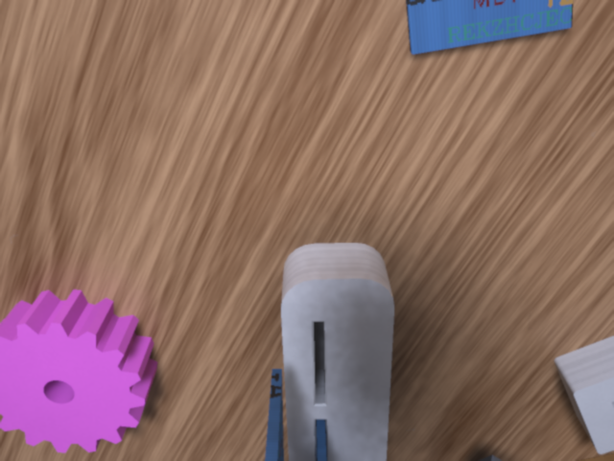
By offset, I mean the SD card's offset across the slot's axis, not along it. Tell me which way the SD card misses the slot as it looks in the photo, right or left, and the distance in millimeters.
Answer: Left, 9.2 millimeters

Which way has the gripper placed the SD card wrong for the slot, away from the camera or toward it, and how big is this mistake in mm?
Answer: Away from the camera, 3.1 mm.

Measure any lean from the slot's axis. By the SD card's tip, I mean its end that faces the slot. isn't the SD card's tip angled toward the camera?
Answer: no
